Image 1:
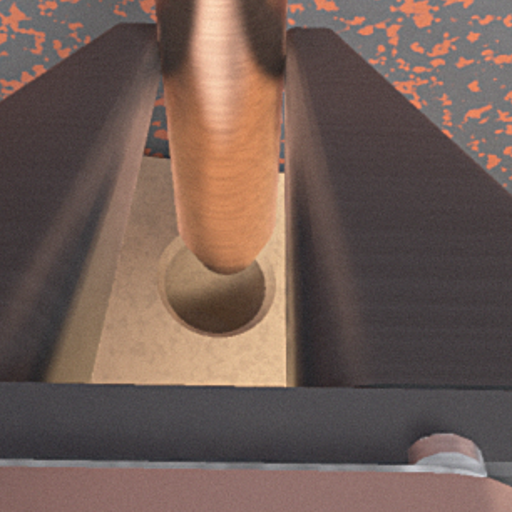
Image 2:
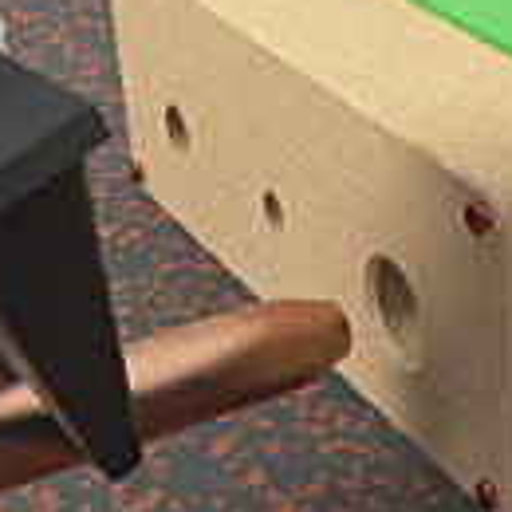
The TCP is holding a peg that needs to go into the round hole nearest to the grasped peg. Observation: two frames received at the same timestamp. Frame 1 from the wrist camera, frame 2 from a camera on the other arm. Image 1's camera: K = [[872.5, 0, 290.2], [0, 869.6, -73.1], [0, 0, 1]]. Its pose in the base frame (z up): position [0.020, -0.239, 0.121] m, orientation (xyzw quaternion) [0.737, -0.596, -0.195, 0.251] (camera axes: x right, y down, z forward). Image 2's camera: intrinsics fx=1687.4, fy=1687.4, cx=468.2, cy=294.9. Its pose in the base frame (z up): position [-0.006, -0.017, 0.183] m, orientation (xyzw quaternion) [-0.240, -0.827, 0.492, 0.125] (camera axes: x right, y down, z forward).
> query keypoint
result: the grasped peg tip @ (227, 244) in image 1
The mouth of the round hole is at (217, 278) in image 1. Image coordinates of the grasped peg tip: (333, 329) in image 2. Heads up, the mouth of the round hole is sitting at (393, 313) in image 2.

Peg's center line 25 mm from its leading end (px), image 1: (225, 169)
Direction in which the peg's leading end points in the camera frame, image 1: [-0.04, 0.73, 0.68]
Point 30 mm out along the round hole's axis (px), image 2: (245, 360)
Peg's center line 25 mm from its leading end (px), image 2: (217, 366)
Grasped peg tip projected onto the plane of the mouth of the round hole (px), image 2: (393, 310)
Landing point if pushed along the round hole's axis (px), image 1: (216, 282)
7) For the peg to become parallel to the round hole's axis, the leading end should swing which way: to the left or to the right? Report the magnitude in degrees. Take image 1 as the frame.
Left, 9°
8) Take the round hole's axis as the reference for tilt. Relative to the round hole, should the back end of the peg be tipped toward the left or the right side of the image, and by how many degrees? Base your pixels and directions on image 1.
Toward the right side, 9 degrees
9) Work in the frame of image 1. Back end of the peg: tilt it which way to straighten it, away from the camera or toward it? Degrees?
Away from the camera, 8°
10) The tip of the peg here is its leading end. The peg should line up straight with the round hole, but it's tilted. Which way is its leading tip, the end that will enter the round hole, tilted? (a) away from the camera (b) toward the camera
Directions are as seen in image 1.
a
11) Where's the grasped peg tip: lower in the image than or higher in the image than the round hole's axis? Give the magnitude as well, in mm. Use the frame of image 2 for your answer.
Higher, 0.6 mm
